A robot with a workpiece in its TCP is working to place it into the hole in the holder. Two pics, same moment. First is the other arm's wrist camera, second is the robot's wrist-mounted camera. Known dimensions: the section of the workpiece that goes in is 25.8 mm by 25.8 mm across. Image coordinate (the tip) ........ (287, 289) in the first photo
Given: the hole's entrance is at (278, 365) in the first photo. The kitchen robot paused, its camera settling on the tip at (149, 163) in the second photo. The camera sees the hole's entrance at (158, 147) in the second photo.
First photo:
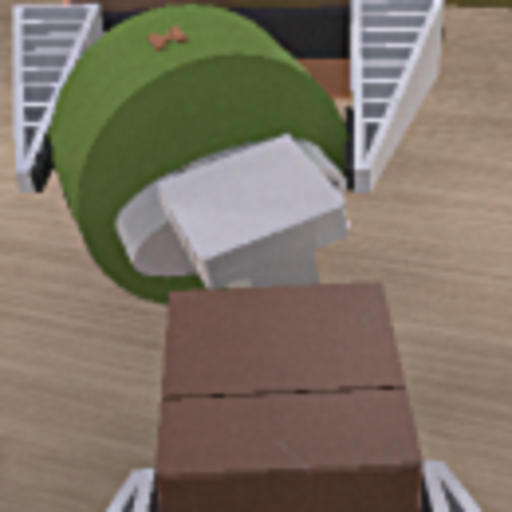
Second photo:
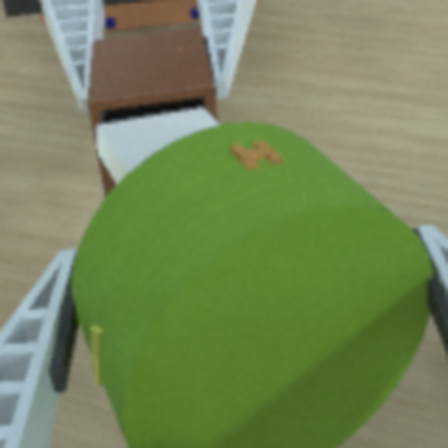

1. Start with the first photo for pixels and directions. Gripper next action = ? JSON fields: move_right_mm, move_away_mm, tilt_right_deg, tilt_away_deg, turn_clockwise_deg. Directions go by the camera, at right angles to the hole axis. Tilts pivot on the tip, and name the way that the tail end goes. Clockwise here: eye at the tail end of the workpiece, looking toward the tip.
{"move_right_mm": -2.4, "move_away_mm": 4.7, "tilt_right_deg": 19, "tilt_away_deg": 1, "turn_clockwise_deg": -9}
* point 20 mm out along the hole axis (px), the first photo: (273, 289)
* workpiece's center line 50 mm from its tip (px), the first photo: (196, 156)
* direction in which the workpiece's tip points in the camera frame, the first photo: [0.33, 0.50, -0.80]
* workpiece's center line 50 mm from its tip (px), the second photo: (251, 304)
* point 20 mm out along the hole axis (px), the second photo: (162, 195)
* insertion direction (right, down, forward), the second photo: [-0.08, -0.42, 0.90]
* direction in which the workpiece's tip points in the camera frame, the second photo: [-0.40, -0.35, 0.85]
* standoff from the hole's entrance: 13 mm
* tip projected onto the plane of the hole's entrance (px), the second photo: (147, 132)
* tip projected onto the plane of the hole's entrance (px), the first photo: (292, 341)

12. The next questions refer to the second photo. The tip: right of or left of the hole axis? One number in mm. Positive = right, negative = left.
-3

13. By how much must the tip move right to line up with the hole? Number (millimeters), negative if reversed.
3

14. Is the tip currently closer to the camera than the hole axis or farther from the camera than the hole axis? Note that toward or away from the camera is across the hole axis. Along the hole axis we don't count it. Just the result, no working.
closer
